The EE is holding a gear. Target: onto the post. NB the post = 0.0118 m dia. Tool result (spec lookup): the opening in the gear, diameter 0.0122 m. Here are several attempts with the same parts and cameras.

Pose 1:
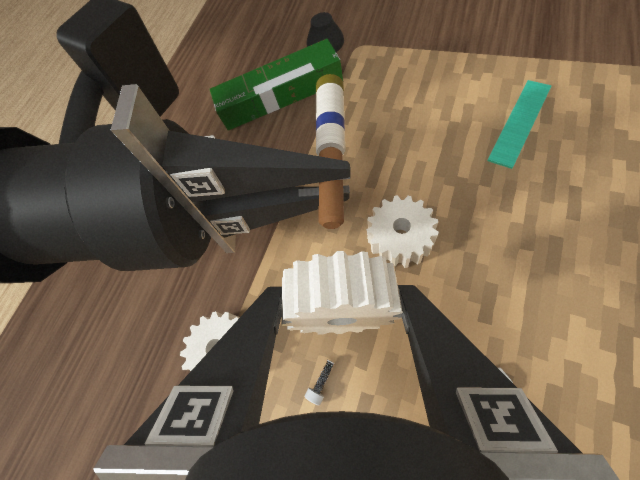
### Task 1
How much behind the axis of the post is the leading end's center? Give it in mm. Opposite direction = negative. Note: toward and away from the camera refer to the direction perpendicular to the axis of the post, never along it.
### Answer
+2

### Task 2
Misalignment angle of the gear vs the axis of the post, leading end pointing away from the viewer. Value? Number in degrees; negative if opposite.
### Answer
+5

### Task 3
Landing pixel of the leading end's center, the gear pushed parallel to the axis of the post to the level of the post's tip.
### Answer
(337, 226)

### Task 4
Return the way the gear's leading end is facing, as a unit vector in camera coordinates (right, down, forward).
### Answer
[-0.05, -0.88, 0.47]

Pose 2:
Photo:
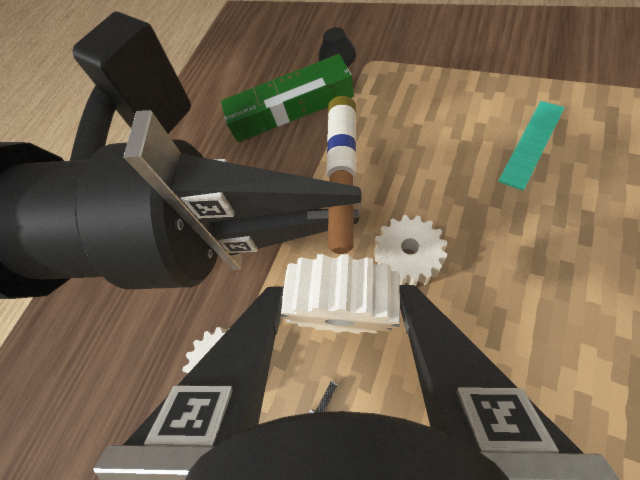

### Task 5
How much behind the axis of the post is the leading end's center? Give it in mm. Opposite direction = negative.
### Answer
-1

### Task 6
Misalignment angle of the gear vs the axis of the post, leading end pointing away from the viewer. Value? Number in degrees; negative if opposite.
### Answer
+1

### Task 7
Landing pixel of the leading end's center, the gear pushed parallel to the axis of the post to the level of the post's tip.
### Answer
(342, 249)

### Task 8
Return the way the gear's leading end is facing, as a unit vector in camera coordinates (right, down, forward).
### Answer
[0.08, -0.90, 0.42]

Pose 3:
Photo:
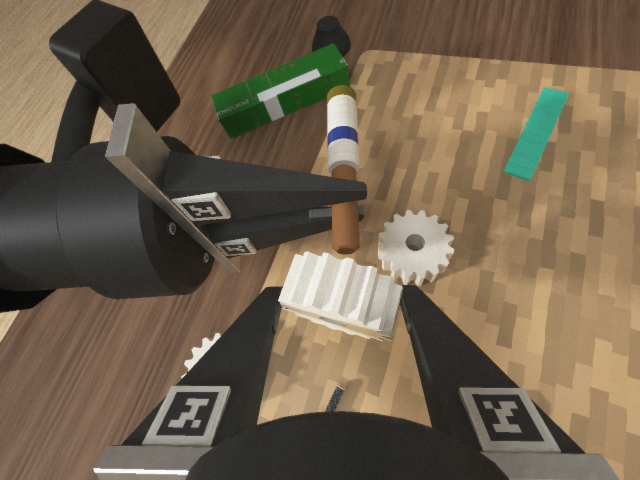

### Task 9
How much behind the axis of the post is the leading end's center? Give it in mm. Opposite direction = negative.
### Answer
+7

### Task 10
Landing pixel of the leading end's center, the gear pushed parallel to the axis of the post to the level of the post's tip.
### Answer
(345, 256)

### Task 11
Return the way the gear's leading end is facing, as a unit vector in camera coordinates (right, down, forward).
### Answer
[0.31, -0.88, 0.35]

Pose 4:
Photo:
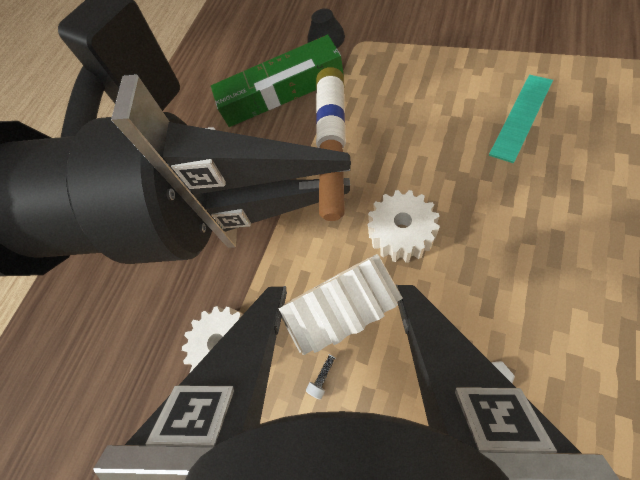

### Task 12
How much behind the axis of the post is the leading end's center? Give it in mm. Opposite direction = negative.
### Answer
+2

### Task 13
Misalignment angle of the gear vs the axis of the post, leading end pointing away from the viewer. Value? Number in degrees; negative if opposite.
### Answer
-17

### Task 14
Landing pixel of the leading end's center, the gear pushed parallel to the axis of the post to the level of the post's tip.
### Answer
(327, 219)

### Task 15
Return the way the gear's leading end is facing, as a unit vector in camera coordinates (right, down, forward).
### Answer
[-0.48, -0.87, 0.10]

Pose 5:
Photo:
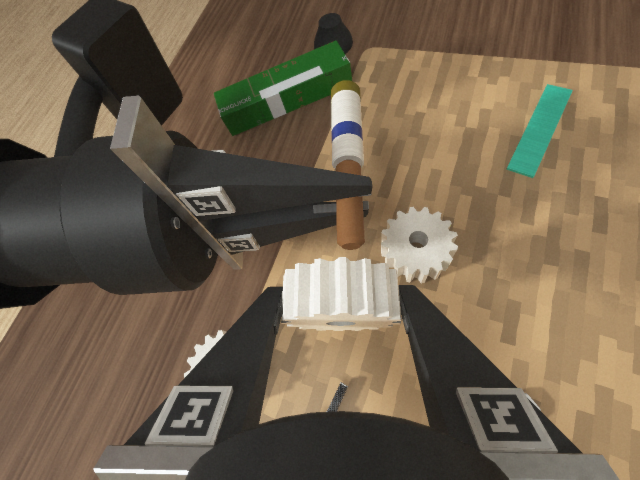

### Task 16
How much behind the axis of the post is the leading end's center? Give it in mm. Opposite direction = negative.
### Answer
+8

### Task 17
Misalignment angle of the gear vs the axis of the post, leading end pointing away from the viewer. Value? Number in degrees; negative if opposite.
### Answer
0

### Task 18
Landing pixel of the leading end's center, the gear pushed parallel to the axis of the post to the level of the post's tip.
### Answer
(339, 253)

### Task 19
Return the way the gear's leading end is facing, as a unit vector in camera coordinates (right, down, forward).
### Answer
[0.00, -0.92, 0.39]

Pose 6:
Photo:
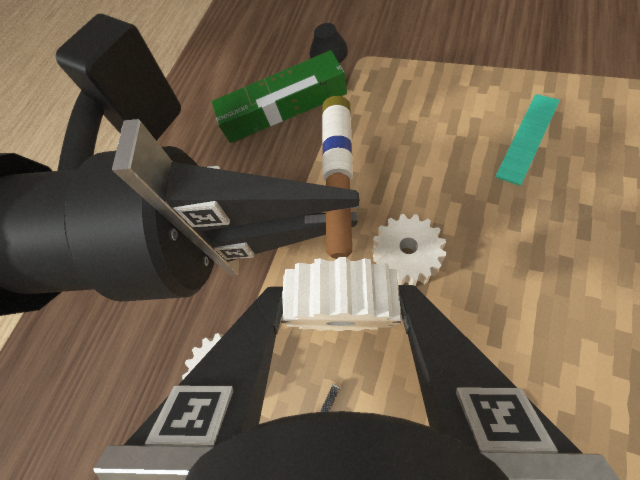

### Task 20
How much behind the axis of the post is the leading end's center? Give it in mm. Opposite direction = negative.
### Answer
0

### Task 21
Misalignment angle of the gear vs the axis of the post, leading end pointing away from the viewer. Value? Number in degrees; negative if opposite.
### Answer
0

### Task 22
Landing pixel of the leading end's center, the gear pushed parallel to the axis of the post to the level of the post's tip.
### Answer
(339, 256)

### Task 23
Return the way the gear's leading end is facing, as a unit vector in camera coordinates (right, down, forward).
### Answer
[0.00, -0.92, 0.39]

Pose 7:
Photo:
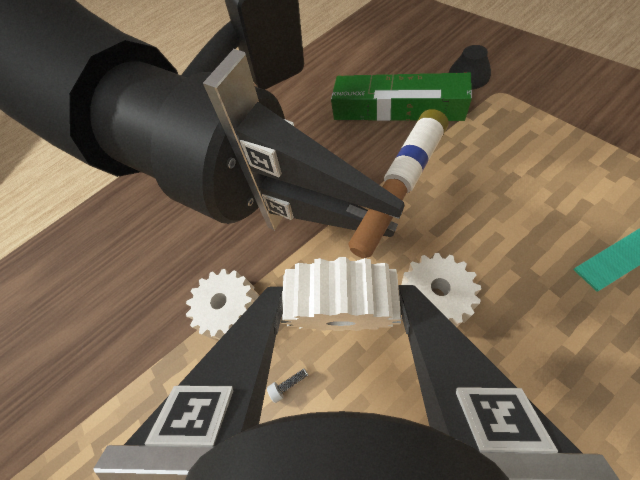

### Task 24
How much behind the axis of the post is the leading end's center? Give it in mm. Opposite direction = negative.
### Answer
0

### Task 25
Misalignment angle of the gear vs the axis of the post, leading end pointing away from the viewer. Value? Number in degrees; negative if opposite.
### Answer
+3

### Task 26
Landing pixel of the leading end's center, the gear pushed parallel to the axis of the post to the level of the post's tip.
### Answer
(354, 251)

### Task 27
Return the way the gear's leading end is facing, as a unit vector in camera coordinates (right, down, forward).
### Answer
[0.00, -0.92, 0.39]

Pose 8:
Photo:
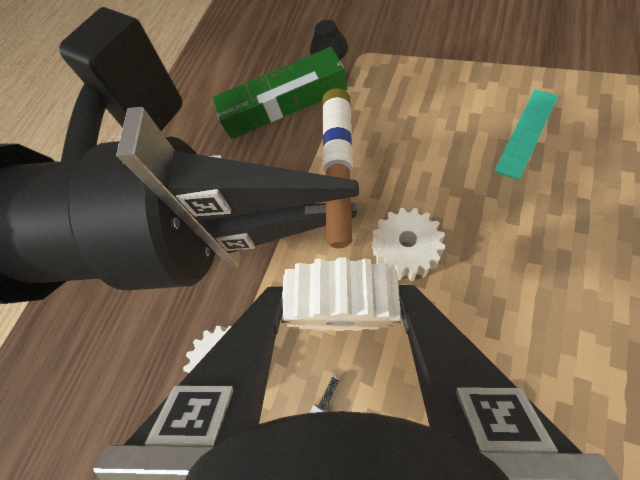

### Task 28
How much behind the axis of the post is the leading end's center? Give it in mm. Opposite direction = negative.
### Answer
0

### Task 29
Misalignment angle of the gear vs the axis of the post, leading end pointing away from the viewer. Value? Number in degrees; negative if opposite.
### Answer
0

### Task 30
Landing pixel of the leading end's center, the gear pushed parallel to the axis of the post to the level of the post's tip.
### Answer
(339, 245)

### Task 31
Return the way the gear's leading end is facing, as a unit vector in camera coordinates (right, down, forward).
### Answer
[0.01, -0.92, 0.39]
